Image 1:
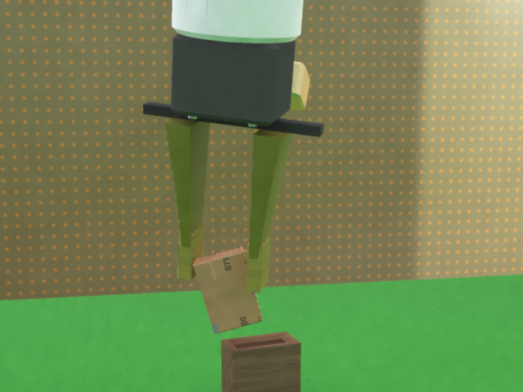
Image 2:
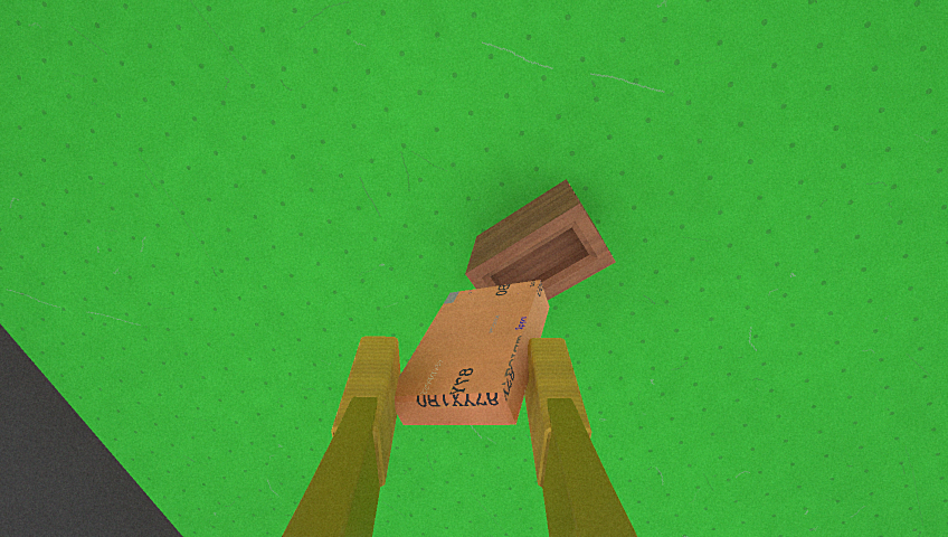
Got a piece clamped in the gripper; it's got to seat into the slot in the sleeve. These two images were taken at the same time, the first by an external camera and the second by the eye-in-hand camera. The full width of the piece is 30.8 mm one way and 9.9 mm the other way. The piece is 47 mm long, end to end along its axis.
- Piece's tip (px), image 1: (238, 325)
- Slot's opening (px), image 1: (260, 341)
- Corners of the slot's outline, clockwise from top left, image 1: (233, 341), (281, 335), (288, 340), (239, 347)
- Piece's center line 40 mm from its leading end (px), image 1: (221, 266)
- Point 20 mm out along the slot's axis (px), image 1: (260, 309)
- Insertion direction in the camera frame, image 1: [0.00, 0.99, 0.15]
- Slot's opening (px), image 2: (538, 268)
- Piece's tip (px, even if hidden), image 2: (499, 297)
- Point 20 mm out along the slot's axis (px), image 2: (541, 292)
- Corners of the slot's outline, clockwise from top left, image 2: (489, 278), (572, 229), (590, 256), (507, 304)
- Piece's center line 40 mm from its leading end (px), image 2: (457, 390)
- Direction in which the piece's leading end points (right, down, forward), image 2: [0.30, -0.52, 0.80]
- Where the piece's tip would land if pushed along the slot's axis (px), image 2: (500, 283)
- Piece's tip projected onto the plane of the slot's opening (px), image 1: (238, 342)

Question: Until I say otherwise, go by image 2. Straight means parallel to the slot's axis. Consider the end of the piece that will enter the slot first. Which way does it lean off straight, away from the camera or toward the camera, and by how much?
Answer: Toward the camera, 11°

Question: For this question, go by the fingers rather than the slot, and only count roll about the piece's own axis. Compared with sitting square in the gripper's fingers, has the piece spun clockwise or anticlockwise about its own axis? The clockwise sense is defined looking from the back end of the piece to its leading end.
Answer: Anticlockwise

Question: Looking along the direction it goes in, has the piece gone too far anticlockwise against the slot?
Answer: No

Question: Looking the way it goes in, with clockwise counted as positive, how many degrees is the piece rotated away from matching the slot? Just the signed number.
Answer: +16

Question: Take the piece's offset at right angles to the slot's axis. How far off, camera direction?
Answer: 6 mm too far from the camera.

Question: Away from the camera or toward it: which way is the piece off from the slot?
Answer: away

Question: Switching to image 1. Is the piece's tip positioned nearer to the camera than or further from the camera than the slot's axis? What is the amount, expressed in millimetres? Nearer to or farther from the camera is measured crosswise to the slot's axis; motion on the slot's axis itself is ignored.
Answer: Nearer, 3 mm

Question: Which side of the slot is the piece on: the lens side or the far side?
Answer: the lens side

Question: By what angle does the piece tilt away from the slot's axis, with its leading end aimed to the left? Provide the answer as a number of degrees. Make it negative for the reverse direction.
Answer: -15

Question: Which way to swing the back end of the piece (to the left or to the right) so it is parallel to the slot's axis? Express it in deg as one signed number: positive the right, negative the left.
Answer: 15

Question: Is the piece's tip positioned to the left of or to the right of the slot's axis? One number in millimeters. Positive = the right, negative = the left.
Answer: -14
